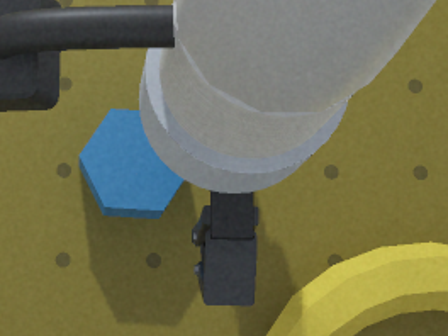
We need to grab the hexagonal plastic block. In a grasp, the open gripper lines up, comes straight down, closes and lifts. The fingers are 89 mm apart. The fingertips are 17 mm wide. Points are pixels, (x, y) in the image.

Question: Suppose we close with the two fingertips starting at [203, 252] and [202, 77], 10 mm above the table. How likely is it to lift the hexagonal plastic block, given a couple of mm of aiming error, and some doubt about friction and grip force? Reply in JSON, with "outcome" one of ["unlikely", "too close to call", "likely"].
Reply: {"outcome": "unlikely"}
